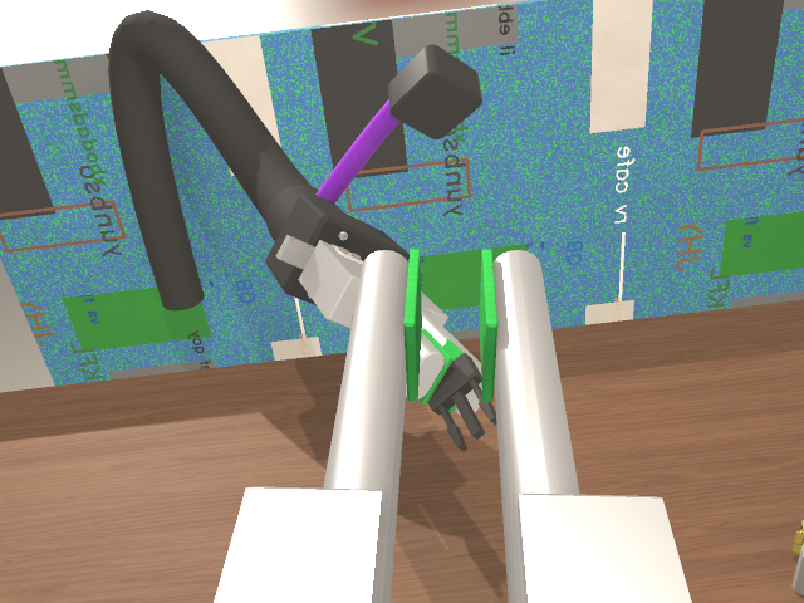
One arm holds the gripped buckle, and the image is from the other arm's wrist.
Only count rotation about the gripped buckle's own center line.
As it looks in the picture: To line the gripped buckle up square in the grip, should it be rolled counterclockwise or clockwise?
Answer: counterclockwise
